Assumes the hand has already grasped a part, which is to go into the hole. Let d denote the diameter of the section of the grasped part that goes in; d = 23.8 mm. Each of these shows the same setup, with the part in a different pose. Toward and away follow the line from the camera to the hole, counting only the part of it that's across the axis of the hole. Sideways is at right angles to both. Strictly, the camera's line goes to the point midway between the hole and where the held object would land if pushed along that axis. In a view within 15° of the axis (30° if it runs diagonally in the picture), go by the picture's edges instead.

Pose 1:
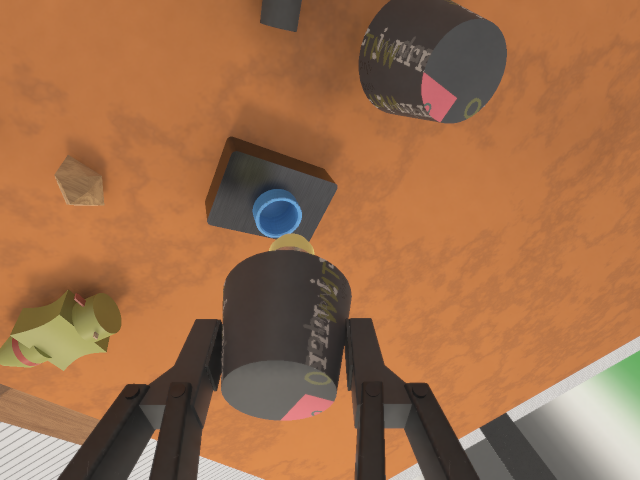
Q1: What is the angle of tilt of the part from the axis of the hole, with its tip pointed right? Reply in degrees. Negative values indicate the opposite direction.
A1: 17
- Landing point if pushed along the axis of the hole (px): (278, 215)
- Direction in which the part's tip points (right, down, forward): [0.00, -0.60, 0.80]

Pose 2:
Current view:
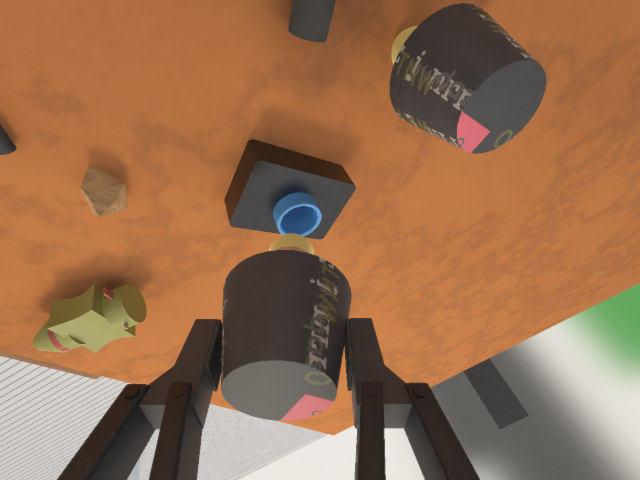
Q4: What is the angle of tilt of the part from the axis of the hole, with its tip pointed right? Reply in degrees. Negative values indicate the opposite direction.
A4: 16
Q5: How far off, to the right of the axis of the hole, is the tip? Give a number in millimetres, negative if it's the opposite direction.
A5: -9.6
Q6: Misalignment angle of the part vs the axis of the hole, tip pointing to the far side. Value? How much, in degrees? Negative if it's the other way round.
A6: 14
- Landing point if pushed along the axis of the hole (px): (278, 210)
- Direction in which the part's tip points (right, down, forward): [0.00, -0.60, 0.80]

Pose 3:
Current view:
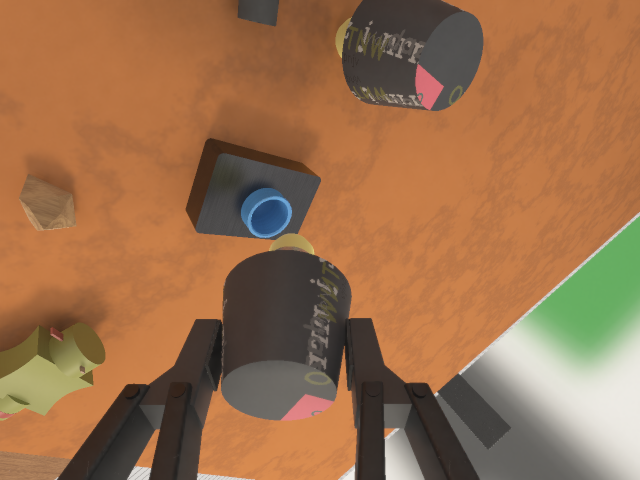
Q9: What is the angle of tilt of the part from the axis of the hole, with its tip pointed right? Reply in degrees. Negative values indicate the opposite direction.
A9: 26
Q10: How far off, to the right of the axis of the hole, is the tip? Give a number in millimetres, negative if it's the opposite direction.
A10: -1.0
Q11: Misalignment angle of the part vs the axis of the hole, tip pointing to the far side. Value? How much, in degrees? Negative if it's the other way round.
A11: 15
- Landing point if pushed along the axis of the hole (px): (267, 217)
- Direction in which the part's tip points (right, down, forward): [0.00, -0.60, 0.80]

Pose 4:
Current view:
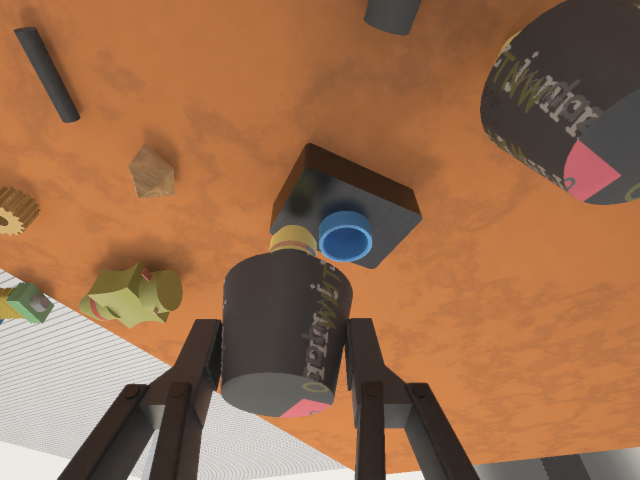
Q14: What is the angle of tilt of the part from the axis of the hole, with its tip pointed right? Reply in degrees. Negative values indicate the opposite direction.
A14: 2
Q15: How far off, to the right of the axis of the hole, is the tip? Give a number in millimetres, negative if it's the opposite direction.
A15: -27.4
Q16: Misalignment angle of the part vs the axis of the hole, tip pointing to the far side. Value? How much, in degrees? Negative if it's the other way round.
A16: 0
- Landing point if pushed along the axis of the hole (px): (294, 235)
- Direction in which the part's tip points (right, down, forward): [0.03, -0.69, 0.72]

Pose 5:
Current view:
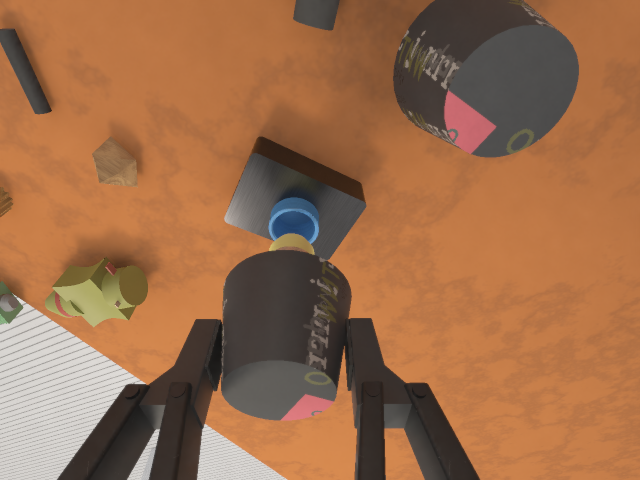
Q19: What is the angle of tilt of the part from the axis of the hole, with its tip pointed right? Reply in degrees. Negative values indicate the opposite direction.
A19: 0
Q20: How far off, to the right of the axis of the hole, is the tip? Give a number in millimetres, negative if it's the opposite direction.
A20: 0.0
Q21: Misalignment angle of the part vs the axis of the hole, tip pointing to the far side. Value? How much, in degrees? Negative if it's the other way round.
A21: 0
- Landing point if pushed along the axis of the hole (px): (293, 229)
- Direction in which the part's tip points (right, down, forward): [0.00, -0.60, 0.80]

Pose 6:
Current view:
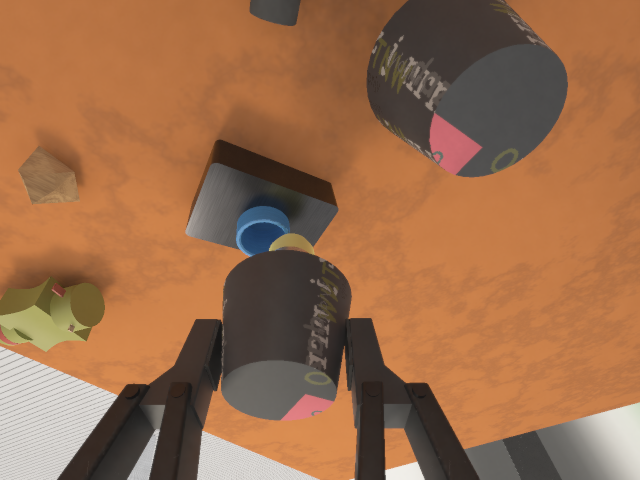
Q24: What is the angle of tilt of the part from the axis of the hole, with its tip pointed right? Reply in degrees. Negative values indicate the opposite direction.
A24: 7
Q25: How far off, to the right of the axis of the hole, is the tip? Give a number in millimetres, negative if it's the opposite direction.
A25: 15.0
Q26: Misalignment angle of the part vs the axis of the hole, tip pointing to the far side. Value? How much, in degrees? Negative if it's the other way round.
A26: 5
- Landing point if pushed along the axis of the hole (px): (291, 241)
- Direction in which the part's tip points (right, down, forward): [0.00, -0.60, 0.80]

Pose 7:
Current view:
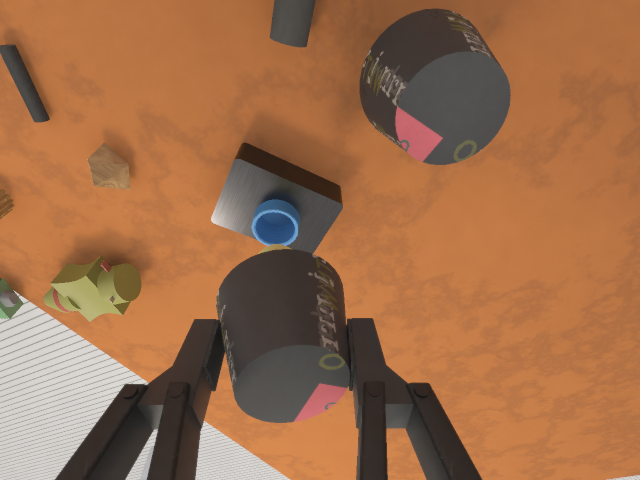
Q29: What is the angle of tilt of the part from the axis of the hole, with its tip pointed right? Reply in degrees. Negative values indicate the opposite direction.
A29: -9
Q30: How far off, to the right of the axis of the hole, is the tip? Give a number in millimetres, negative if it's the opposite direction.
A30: 2.9
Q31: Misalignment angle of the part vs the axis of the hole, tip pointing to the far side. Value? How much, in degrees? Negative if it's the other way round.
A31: 9
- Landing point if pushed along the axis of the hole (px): (280, 227)
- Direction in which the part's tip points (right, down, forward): [-0.18, -0.49, 0.85]

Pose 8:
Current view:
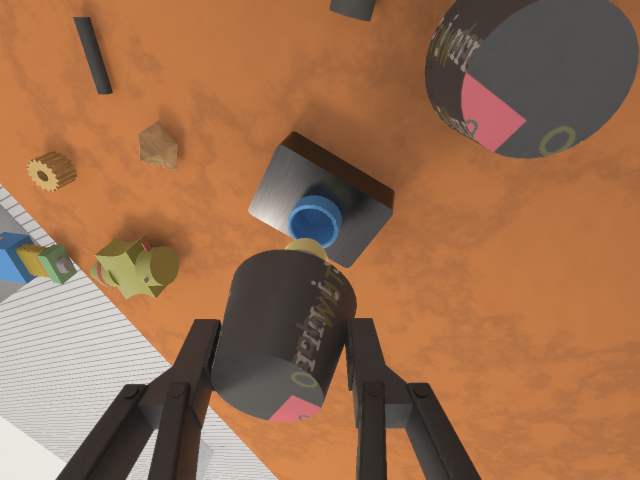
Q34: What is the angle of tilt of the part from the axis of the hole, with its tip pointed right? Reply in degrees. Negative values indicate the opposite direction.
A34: -4
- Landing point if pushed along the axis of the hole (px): (311, 240)
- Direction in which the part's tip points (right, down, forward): [0.15, -0.55, 0.82]
